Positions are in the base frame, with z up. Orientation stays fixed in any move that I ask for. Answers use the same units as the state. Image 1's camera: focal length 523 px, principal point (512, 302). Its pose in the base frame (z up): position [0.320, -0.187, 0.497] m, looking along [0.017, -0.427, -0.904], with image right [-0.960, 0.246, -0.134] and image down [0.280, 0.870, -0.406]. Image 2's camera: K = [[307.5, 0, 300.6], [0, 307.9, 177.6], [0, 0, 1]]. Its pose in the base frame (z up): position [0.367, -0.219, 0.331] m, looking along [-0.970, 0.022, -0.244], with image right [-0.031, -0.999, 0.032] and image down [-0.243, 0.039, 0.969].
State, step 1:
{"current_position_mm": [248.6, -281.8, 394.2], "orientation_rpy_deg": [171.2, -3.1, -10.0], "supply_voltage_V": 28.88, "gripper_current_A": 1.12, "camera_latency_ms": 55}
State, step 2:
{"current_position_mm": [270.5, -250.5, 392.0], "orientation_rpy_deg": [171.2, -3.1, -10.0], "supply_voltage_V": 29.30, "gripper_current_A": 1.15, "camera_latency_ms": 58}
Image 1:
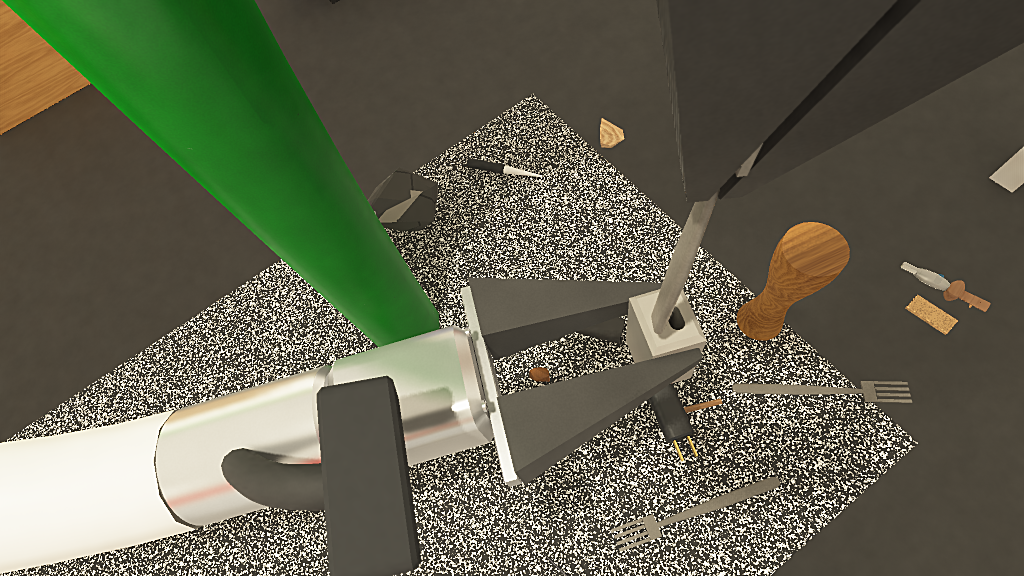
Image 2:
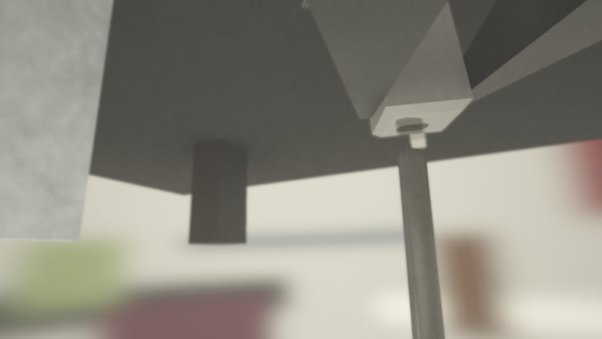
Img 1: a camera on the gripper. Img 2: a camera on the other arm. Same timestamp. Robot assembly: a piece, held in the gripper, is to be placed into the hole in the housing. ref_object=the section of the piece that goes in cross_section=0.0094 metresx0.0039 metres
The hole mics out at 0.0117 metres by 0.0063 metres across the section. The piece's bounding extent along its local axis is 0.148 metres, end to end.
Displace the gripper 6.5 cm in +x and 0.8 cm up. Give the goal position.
[335.5, -250.5, 400.0]
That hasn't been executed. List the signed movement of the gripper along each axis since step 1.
[21.9, 31.3, -2.2]
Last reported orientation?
[171.2, -3.1, -10.0]
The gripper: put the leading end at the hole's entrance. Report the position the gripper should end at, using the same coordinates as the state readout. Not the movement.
[258.7, -256.1, 379.7]
